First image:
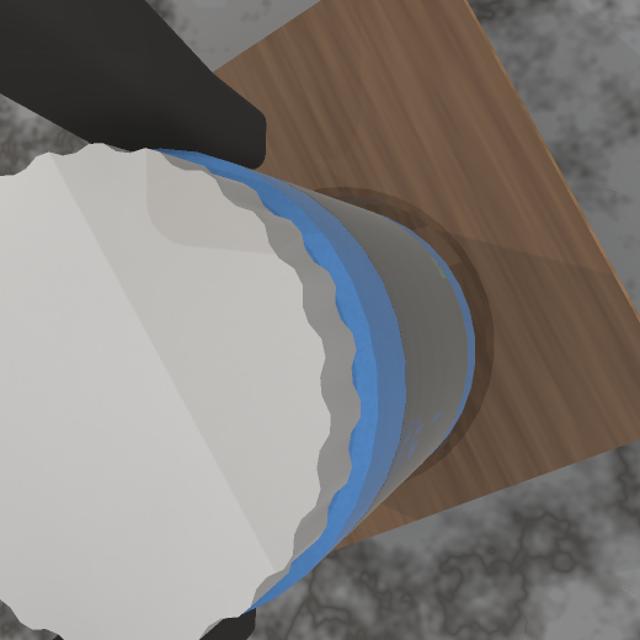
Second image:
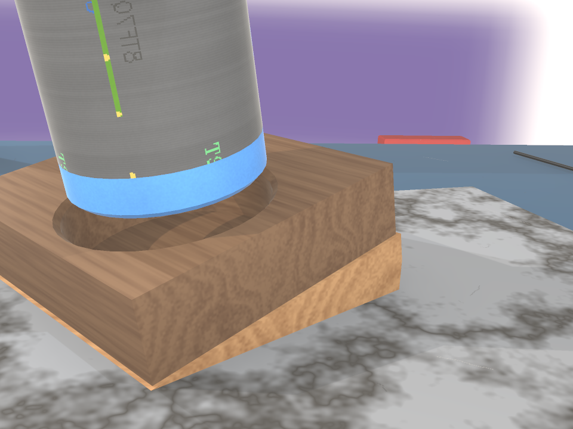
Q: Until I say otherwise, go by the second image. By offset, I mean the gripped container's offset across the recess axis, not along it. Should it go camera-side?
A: No.

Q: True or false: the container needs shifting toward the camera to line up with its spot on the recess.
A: False

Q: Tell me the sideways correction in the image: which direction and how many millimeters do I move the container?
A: Left, 2 mm

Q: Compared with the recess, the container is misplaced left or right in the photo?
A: Right
